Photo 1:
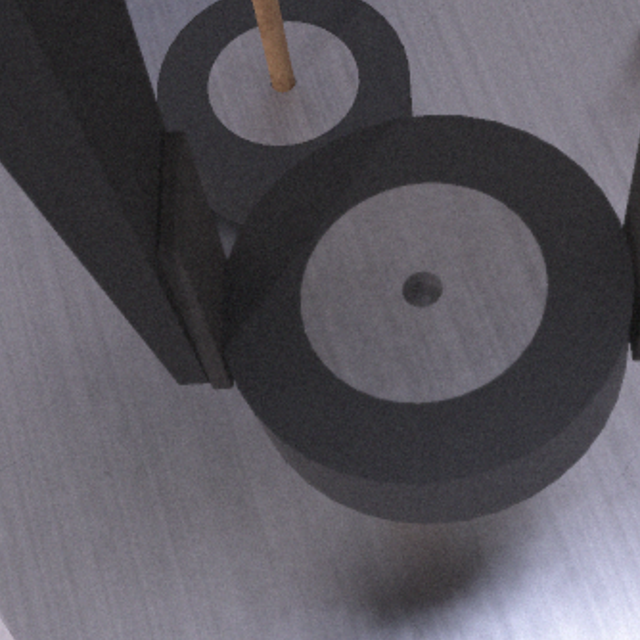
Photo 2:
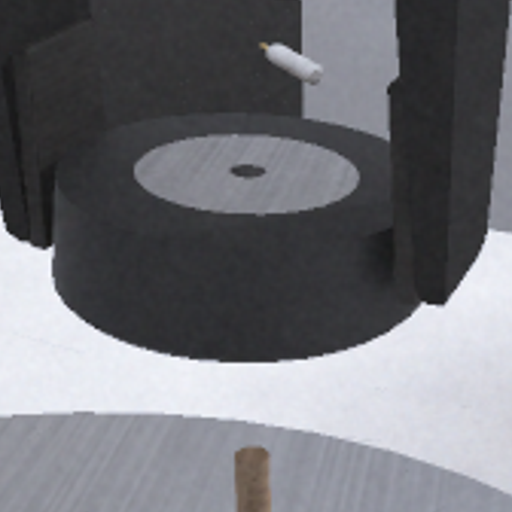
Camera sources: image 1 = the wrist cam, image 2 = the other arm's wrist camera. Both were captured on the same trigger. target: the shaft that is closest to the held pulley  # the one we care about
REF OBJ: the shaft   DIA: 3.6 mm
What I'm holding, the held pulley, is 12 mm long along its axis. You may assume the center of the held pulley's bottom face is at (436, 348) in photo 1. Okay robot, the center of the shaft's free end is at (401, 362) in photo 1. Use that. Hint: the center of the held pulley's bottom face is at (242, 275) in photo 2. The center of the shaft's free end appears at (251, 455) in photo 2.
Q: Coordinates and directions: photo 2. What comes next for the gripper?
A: Swing the held pulley's upper end 4 degrees left and 2 degrees away from the camera, pivoting on its lower end. Shift the held pulley 8.3 mm toward the camera. Then guide it straight on.
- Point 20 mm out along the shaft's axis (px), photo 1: (390, 271)
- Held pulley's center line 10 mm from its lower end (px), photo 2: (246, 186)
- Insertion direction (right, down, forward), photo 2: [0.02, 0.99, 0.14]
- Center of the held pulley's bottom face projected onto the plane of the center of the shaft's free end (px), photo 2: (246, 415)
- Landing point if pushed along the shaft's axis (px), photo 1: (439, 413)
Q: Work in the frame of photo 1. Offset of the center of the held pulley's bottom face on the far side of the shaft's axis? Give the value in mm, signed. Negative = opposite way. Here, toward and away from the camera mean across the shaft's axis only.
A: -7.2
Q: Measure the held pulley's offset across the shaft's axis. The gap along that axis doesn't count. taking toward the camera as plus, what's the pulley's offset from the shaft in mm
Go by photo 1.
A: +7.2 mm
